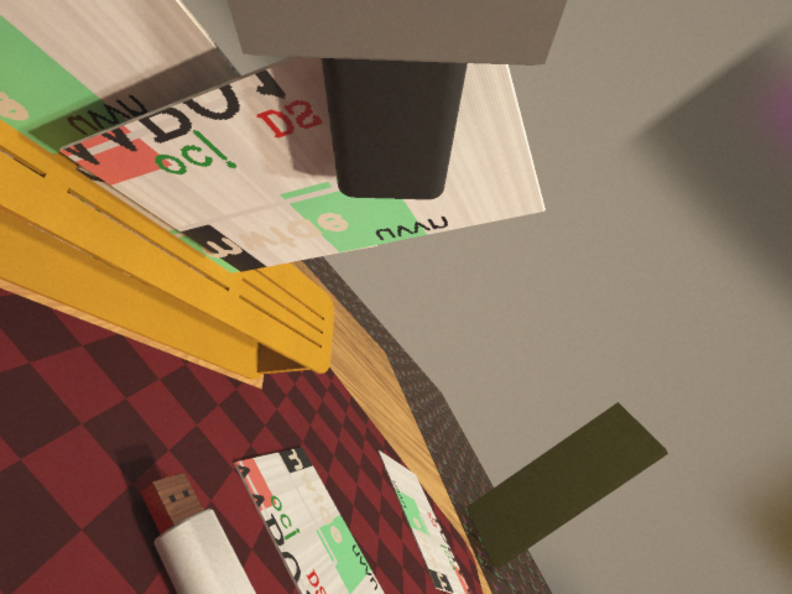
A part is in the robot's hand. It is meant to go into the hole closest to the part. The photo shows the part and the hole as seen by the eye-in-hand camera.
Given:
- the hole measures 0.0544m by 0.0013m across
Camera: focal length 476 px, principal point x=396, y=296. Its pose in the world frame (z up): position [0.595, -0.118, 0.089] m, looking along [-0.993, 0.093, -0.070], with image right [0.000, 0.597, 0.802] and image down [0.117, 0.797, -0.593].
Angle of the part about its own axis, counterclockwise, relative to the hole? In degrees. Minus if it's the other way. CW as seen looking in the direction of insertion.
-1

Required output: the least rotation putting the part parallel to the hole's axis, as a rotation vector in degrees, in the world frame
[-1, -2, 1]

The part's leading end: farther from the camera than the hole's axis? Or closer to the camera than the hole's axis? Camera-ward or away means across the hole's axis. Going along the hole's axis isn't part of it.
closer

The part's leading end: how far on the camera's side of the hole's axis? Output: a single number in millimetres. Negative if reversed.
7.4

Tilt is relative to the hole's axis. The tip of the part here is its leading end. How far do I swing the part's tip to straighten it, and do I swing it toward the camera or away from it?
2°, toward the camera

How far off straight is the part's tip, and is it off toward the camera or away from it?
2°, away from the camera

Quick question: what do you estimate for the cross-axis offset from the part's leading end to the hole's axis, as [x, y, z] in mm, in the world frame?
[-7.7, 5.9, 0.0]

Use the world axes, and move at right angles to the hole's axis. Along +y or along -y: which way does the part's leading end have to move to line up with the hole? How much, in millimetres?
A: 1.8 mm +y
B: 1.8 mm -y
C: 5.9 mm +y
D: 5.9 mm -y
C

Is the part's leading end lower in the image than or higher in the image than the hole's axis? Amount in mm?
higher, 6.3 mm

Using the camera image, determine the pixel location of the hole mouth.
x=162, y=248

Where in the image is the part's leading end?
x=167, y=221

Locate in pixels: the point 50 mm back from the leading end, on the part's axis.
x=345, y=173

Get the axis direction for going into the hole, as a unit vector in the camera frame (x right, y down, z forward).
[-0.93, 0.13, 0.34]

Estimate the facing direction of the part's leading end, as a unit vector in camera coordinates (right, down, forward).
[-0.92, 0.14, 0.38]

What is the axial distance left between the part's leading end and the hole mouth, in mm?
11.4 mm

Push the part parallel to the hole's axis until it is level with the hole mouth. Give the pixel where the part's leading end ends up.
x=132, y=230
